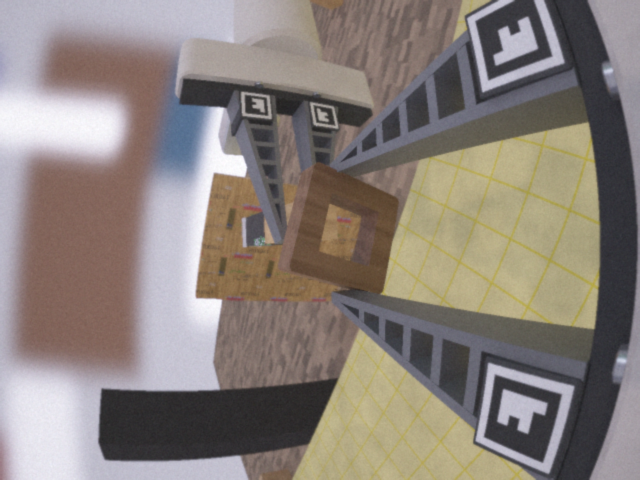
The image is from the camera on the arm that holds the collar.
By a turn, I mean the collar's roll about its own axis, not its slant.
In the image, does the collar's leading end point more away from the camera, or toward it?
away
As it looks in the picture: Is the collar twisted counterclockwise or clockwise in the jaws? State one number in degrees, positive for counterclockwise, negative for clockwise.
-17
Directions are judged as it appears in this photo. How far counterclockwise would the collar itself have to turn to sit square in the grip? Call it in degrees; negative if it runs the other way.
+17
